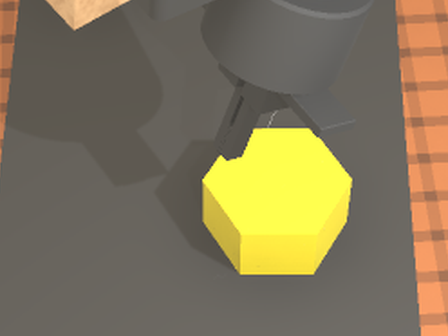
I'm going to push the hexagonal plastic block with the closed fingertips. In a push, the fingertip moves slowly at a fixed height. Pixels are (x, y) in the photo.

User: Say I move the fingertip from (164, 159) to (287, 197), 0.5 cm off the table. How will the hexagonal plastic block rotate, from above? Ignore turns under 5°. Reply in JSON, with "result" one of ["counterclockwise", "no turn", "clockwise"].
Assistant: {"result": "clockwise"}

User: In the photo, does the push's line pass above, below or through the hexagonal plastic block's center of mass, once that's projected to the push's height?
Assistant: Above it
